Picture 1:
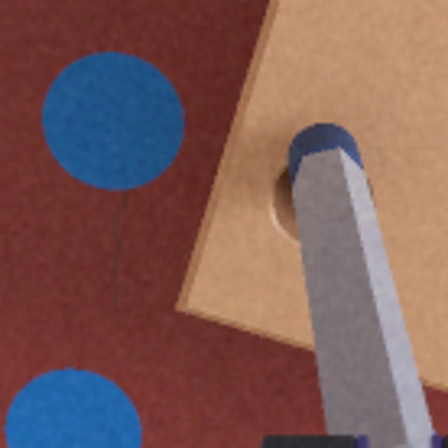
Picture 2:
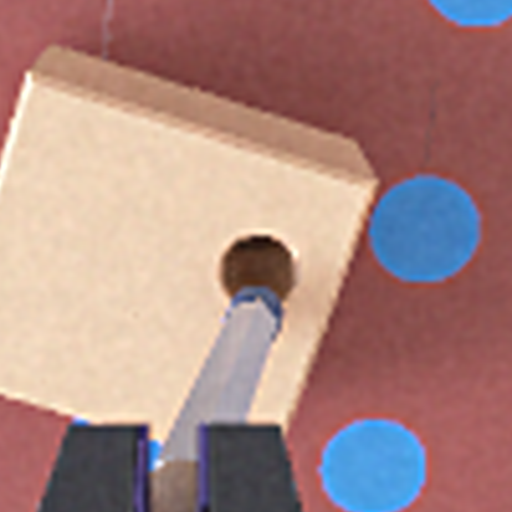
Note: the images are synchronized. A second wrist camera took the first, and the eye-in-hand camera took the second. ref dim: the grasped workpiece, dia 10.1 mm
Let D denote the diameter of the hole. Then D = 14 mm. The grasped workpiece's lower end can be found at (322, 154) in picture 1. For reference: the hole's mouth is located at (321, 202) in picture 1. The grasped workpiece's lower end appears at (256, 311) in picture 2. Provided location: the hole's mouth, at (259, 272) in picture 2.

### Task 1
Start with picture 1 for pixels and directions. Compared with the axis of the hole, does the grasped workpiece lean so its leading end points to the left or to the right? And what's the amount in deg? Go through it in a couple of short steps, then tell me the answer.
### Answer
Leading end at (322, 154)
50 mm back along its center line: (354, 309)
If it were straight, that would be at (292, 269)
The difference has a component of 70.3 px to the right
At about 8.93 px/mm, that's 70.3 / 8.93 = 7.9 mm
Its tail end leans asin(7.9 / 50) = 9° that way, so its leading end points to the left
Final answer: 9° left
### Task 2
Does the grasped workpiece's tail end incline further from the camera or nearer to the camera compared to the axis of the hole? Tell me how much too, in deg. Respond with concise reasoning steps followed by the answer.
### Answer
Leading end at (322, 154)
50 mm back along its center line: (354, 309)
If it were straight, that would be at (292, 269)
The difference has a component of 25.3 px further from the camera
At about 8.46 px/mm, that's 25.3 / 8.46 = 3.0 mm
Its tail end leans asin(3.0 / 50) = 3° that way, so its leading end points nearer to the camera
Final answer: 3° further
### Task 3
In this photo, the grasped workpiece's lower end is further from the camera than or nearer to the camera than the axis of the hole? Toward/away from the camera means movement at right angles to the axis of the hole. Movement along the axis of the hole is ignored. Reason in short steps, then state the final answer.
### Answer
Picture 1: leading end at (322, 154), hole at (321, 202)
Picture 2: leading end at (256, 311), hole at (259, 272)
Let g be the gap along the axis, d the offset away from picture 1's camera, and s the offset to the right in picture 1
s ≈ -1.4 mm
In picture 1 it looks -6.7 mm out along the axis: 0.29 g + 0.96 d + 0.01 s = -6.7
In picture 2 it looks 7.1 mm out along the axis: 0.31 g - 0.88 d - 0.36 s = 7.1
Solving: g = 0.8 mm, d = -7.2 mm
Final answer: Nearer
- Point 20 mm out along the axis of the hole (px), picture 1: (310, 246)
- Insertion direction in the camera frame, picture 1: [0.00, -0.22, 0.98]
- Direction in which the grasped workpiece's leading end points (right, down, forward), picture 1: [-0.14, -0.31, 0.94]
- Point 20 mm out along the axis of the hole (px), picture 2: (264, 309)
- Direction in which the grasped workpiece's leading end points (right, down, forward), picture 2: [0.14, -0.12, 0.98]
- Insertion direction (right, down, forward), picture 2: [0.00, -0.22, 0.98]
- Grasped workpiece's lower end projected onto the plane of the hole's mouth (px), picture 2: (256, 310)
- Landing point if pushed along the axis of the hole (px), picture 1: (323, 152)
